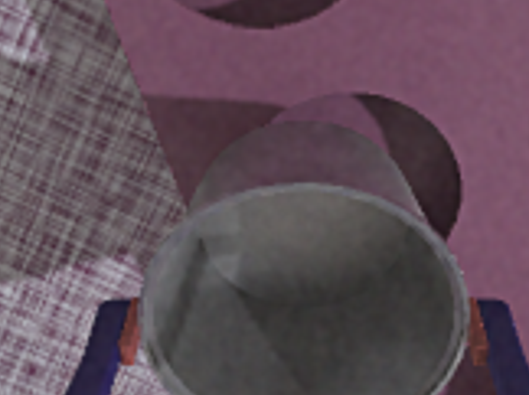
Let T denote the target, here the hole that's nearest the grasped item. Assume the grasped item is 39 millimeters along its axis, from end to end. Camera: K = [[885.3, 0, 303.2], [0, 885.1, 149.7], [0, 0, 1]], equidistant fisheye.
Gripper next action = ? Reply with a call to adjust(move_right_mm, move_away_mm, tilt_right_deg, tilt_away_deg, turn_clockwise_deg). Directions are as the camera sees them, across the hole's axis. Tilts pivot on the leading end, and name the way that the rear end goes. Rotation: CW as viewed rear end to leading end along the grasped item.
adjust(10.0, 1.5, 0, 0, 0)
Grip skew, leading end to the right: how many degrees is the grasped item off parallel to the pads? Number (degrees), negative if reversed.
0
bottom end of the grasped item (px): (303, 220)
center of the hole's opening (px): (348, 198)
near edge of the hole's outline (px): (344, 92)
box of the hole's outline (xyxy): [233, 93, 461, 292]
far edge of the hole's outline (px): (351, 292)
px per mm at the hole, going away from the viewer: 3.9
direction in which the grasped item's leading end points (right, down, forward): [0.00, -0.43, 0.90]
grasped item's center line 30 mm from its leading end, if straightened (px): (303, 302)
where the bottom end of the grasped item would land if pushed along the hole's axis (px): (303, 195)
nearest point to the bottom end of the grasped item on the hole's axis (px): (350, 224)
